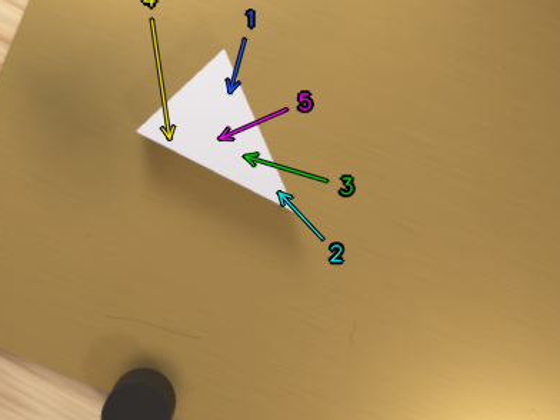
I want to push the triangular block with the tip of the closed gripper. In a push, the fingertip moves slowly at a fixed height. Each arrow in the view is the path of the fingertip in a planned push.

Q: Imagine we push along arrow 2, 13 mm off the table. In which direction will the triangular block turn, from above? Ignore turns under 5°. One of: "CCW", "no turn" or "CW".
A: no turn
